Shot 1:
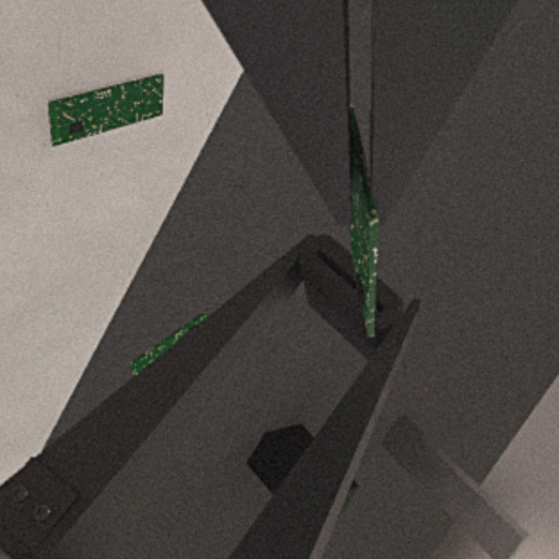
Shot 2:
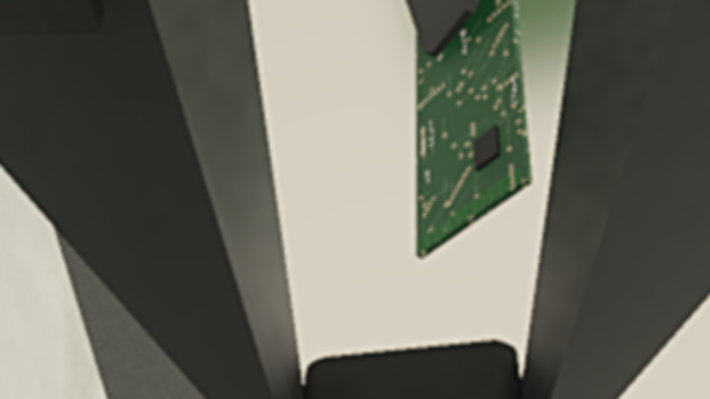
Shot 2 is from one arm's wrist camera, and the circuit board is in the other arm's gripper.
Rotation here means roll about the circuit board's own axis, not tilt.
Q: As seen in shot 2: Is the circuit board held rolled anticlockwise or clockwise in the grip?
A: clockwise
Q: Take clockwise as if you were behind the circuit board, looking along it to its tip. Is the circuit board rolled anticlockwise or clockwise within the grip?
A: anticlockwise
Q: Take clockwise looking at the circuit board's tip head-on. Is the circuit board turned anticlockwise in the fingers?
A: no
